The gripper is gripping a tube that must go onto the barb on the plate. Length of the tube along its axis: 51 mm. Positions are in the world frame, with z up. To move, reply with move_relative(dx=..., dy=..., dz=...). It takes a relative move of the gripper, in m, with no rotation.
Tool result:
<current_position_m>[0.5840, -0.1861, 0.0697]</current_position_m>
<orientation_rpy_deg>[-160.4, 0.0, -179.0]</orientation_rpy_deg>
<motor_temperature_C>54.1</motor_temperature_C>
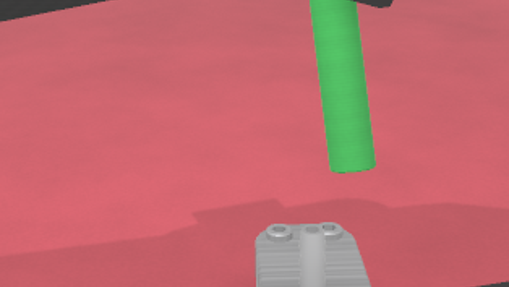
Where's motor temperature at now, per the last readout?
54.1 C
